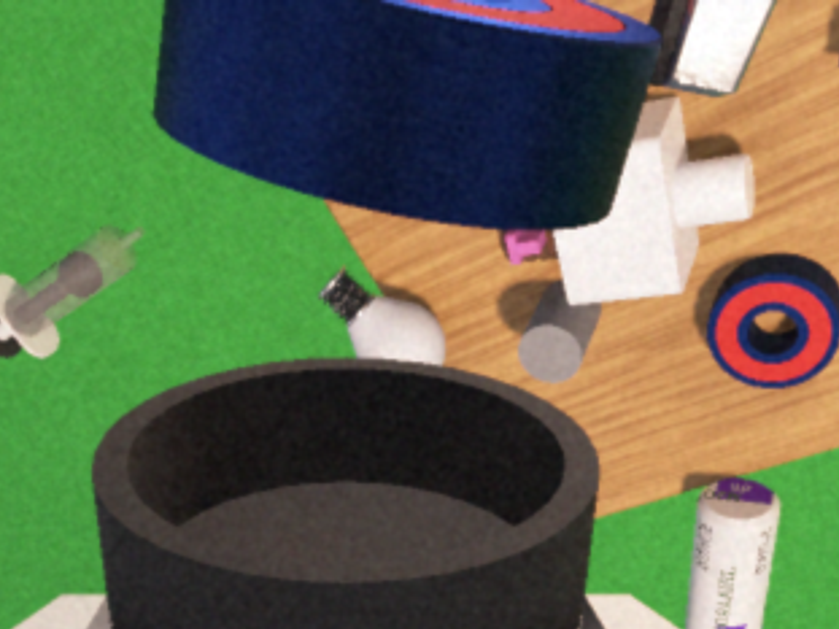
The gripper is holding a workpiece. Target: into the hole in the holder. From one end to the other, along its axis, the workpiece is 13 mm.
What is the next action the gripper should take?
Tilt the workpiece's tail end 11° left, pivoting on its leading end. Move the workpiece 3.2 mm left and 5.0 mm toward the camera. Then guide it straight in.
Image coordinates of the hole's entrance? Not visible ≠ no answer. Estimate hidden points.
x=345, y=451
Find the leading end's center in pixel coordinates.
x=386, y=153
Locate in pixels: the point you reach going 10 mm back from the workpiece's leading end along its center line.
x=412, y=20
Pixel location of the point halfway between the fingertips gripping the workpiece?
x=409, y=29
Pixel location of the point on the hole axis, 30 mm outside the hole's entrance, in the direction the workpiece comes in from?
x=345, y=92
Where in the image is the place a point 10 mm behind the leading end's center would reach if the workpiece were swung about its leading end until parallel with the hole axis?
x=388, y=18
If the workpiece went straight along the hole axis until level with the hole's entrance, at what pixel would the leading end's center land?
x=381, y=428
